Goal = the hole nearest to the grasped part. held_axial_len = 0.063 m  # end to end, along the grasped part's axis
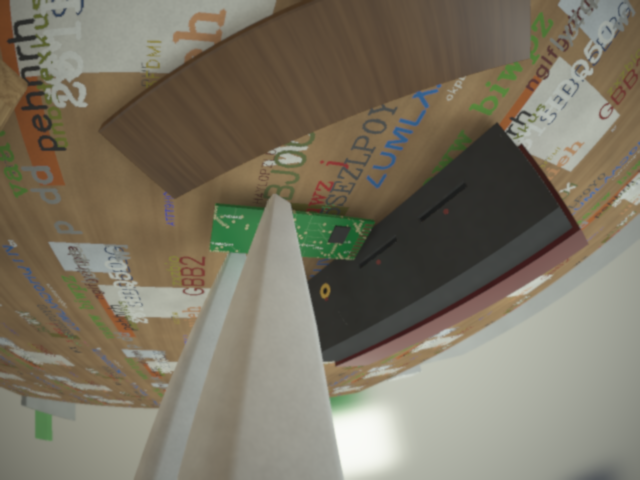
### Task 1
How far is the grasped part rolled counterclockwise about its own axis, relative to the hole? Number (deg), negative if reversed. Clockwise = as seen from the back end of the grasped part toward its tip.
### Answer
10
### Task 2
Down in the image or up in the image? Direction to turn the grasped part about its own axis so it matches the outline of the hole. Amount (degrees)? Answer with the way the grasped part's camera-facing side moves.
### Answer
Down, 10°
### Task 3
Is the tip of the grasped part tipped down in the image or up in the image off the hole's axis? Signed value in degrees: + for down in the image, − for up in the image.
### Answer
-10
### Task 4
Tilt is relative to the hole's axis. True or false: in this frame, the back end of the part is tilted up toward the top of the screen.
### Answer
False
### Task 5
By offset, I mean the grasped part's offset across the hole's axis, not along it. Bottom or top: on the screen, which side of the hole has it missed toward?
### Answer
top
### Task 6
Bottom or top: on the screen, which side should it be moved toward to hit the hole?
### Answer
bottom
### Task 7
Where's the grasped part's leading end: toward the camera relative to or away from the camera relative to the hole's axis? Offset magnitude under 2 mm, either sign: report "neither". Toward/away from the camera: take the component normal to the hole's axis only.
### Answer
Away
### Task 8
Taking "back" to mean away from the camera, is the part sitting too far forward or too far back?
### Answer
too far back
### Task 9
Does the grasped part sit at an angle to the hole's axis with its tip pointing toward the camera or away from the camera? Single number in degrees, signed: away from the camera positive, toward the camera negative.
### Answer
-12
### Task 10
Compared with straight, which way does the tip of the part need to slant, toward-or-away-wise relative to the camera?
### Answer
Away from the camera
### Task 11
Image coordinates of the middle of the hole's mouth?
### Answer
[376, 253]
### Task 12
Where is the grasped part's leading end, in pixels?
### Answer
[363, 240]
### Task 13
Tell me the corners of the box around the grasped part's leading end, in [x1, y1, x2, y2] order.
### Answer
[353, 219, 375, 259]
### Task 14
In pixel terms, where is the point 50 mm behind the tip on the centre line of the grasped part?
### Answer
[245, 231]
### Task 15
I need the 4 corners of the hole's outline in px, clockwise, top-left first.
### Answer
[358, 264], [394, 236], [395, 240], [359, 268]
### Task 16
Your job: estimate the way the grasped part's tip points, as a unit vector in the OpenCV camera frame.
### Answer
[0.92, 0.07, 0.39]
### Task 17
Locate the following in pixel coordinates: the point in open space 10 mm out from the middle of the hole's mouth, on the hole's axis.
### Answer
[359, 248]
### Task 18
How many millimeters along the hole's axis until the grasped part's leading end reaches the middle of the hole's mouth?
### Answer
4.6 mm
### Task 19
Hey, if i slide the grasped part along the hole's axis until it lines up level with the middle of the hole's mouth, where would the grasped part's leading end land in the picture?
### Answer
[371, 242]
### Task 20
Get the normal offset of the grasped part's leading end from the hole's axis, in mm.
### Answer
5.9 mm
